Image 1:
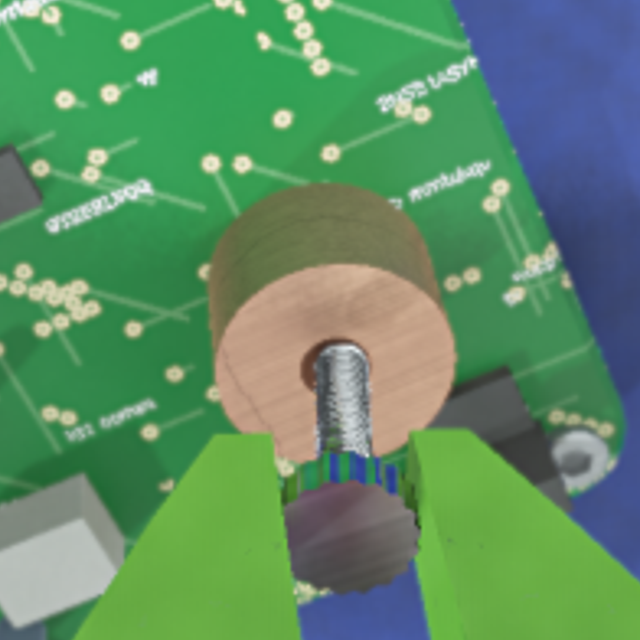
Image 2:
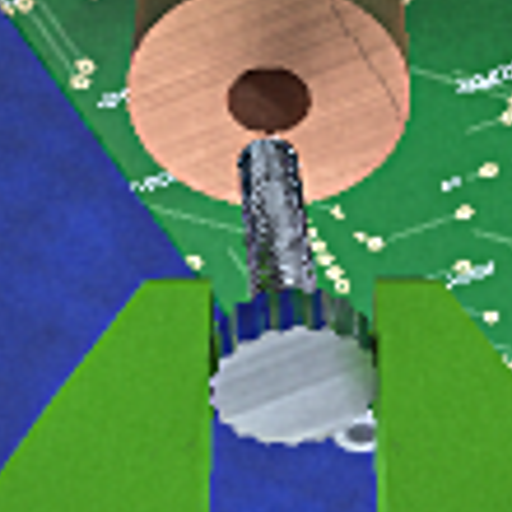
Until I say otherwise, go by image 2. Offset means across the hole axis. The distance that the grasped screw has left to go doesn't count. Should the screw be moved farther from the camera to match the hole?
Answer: No
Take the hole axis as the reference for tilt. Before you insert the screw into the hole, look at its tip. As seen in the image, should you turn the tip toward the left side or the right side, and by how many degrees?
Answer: The right side, 5 degrees
